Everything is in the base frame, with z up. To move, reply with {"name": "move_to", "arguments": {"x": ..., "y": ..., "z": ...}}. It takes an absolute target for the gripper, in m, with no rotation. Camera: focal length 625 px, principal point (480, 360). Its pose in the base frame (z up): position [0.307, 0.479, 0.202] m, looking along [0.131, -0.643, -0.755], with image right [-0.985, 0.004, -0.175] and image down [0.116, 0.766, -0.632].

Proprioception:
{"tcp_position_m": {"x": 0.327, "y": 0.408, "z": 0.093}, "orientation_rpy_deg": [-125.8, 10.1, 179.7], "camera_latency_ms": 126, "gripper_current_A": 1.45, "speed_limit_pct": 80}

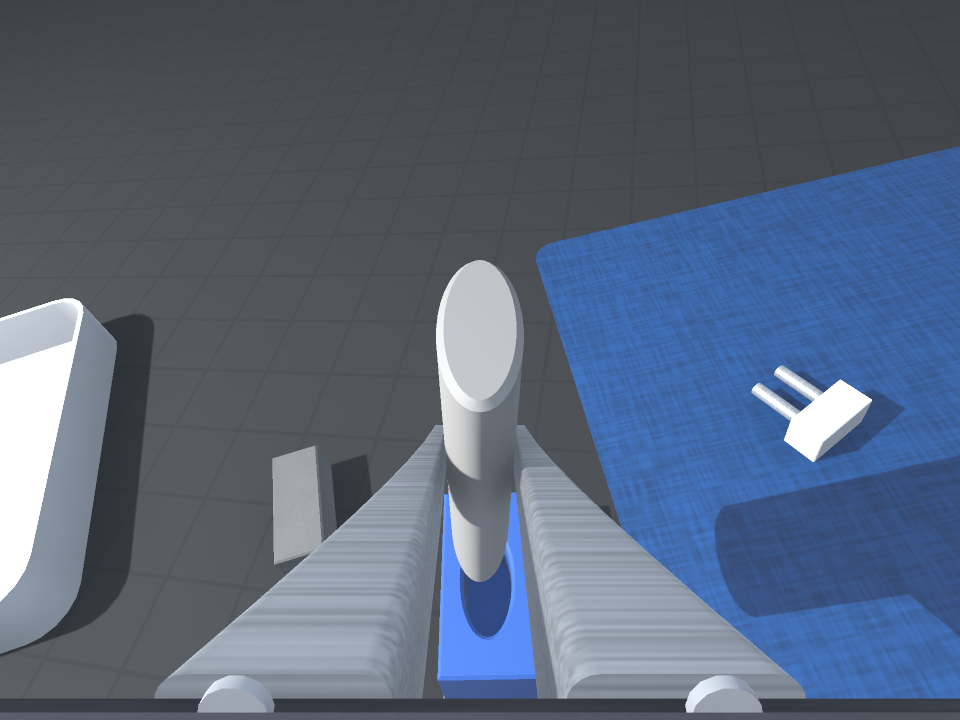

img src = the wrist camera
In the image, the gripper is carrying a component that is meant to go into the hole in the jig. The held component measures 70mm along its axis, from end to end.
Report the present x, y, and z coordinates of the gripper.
{"x": 0.327, "y": 0.408, "z": 0.093}
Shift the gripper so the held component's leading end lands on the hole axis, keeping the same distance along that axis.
{"name": "move_to", "arguments": {"x": 0.327, "y": 0.408, "z": 0.093}}
